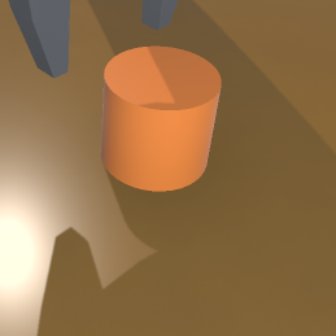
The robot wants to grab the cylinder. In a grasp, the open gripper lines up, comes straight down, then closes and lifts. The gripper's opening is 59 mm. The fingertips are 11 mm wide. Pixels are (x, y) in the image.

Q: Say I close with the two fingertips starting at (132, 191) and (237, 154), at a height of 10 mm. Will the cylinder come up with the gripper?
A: No.
